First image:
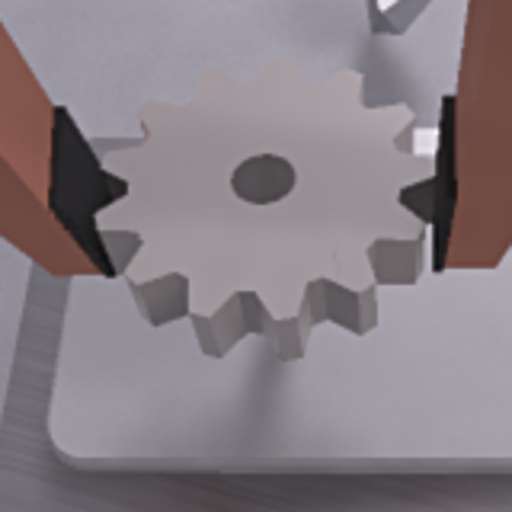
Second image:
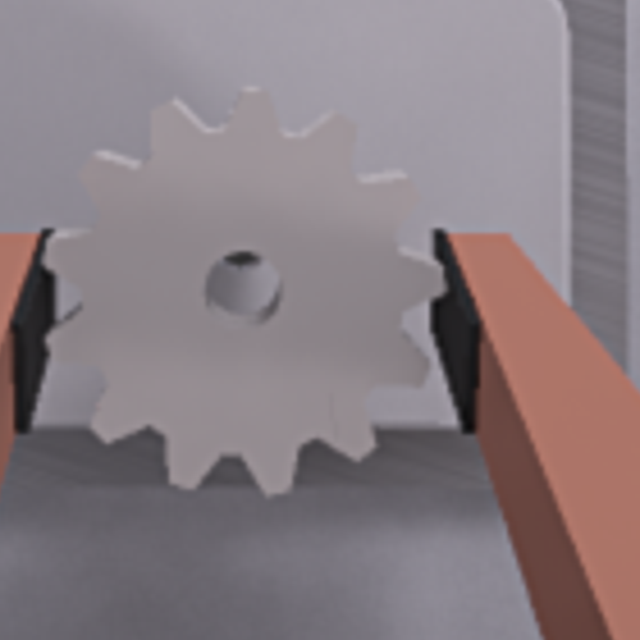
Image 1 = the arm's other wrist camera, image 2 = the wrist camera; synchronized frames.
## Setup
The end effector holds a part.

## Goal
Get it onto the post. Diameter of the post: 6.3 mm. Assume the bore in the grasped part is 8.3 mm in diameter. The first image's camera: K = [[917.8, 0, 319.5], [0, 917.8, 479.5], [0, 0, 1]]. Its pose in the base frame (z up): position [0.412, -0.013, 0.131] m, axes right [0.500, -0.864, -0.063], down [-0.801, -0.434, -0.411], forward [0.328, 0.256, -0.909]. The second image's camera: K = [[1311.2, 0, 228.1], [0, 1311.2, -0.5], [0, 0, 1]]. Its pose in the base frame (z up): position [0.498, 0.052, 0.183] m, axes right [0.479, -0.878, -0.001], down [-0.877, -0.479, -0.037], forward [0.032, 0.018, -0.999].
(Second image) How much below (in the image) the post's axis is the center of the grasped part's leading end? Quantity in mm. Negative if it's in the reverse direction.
3.4
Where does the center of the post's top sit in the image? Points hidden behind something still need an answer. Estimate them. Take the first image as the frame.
(272, 214)
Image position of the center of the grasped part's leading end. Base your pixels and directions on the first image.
(271, 226)
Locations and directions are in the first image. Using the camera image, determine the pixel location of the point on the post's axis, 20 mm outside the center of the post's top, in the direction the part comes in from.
(253, 99)
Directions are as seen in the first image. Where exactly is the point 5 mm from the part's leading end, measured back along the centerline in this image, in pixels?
(267, 200)
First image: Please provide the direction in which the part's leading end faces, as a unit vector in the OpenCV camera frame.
[0.07, 0.42, 0.90]
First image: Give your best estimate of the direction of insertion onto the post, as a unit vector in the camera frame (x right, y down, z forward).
[0.06, 0.41, 0.91]
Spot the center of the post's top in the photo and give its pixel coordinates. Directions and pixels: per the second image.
(240, 246)
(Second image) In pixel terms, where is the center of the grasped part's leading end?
(242, 277)
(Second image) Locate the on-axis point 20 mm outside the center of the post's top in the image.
(241, 276)
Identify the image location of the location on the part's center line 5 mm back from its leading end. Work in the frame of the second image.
(242, 284)
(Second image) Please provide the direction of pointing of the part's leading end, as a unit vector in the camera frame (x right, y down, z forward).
[0.01, 0.05, 1.00]
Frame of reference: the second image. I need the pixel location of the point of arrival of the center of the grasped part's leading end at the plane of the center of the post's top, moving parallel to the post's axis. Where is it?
(242, 275)
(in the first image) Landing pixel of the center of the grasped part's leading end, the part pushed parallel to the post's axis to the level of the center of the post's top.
(272, 233)
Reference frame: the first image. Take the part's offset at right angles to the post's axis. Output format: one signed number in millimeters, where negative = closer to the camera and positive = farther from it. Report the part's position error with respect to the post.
-3.3
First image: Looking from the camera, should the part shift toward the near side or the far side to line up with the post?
Far side
